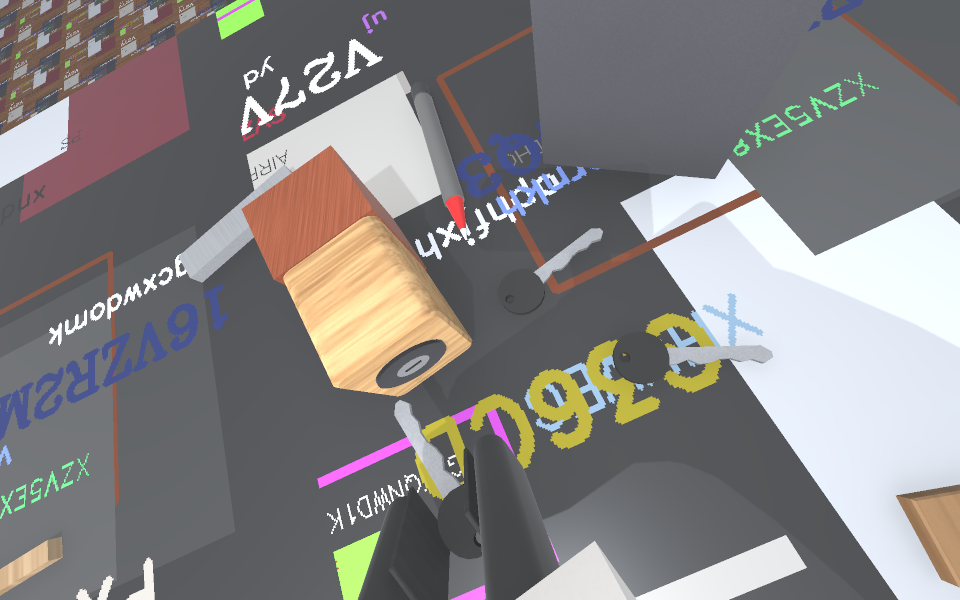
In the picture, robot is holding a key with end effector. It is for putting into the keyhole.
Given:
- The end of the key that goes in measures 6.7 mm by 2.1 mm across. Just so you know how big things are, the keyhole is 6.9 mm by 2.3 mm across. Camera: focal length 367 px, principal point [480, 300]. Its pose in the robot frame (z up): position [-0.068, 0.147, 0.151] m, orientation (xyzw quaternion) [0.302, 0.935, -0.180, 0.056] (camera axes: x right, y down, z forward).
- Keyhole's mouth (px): [413, 366]
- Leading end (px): [398, 401]
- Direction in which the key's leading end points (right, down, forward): [-0.58, -0.72, 0.37]
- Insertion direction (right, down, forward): [-0.54, -0.75, 0.37]
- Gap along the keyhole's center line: 7.0 mm
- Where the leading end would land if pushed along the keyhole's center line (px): [389, 385]
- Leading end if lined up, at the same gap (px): [423, 382]

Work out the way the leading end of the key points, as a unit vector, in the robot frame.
[0.05, -1.00, 0.00]

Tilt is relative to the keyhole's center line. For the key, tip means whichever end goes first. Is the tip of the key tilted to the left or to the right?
The tip is tilted to the left.

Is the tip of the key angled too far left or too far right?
Too far left

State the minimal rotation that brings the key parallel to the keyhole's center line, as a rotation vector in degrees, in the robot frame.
[0, 0, -3]

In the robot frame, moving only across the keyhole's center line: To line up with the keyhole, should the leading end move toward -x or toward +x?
-x

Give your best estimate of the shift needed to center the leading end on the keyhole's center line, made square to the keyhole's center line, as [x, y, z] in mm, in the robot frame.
[-11.3, 0.0, 1.9]

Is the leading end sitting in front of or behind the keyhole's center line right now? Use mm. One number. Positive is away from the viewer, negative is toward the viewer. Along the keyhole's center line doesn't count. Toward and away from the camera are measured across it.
5.2

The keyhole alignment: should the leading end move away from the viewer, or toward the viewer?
Toward

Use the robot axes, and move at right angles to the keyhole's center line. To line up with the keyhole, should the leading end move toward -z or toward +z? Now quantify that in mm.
+z, 1.9 mm
